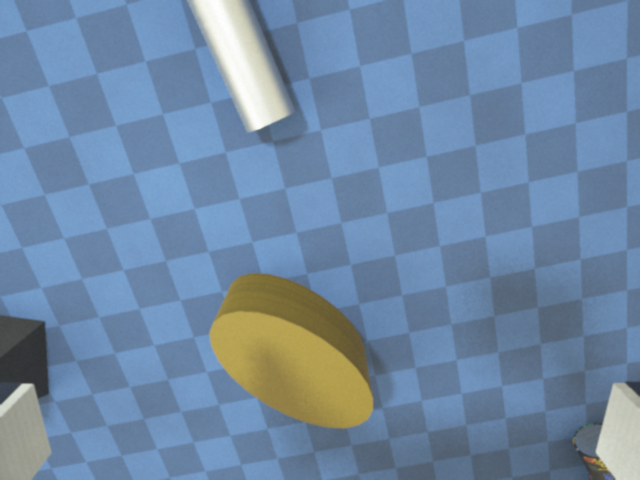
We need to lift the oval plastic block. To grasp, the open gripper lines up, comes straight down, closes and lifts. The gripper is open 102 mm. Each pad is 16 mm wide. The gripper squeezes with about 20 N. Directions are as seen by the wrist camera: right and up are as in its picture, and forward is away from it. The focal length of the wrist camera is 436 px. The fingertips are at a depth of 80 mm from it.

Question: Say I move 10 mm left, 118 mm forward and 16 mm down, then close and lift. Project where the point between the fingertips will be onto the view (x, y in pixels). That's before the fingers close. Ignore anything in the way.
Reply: (298, 346)

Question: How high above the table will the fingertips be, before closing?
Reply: 15 mm

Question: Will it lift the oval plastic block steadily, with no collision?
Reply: Yes

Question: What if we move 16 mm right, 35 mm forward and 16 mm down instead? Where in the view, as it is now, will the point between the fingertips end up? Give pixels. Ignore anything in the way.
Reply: (384, 425)

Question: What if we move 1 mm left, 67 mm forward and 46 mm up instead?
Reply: (319, 199)

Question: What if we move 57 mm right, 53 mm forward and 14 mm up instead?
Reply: (507, 300)

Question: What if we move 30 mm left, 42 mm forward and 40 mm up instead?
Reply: (214, 212)

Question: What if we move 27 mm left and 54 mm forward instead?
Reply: (235, 345)

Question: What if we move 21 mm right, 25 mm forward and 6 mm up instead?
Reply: (410, 348)
